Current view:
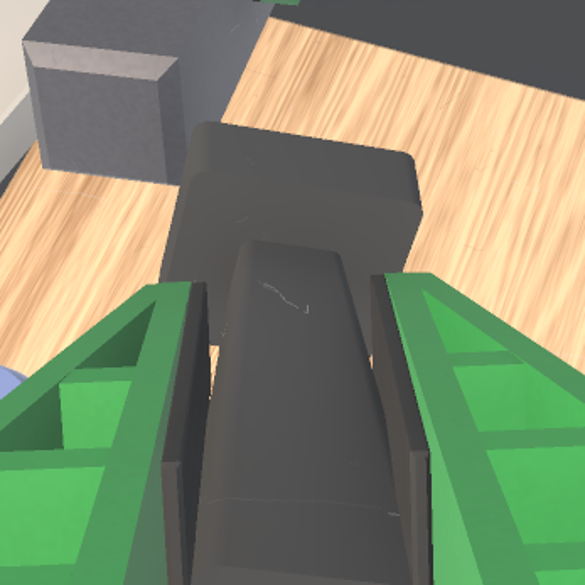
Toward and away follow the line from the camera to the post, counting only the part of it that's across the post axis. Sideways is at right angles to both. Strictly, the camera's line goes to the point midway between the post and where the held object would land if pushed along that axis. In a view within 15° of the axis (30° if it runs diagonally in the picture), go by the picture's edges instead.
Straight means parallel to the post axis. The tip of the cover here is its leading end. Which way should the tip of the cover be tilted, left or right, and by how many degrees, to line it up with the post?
Right, 14 degrees
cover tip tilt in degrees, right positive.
-14
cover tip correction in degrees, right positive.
14
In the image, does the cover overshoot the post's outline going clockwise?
Yes.
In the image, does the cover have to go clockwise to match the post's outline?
No.
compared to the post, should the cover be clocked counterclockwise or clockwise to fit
counterclockwise
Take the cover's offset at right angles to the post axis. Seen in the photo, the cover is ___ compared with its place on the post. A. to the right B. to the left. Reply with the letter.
A
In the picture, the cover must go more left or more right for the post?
More left
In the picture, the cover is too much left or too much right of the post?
Too much right
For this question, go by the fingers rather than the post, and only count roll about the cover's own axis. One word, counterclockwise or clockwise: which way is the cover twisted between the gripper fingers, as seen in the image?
clockwise
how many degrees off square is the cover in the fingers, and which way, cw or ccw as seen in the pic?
14° cw
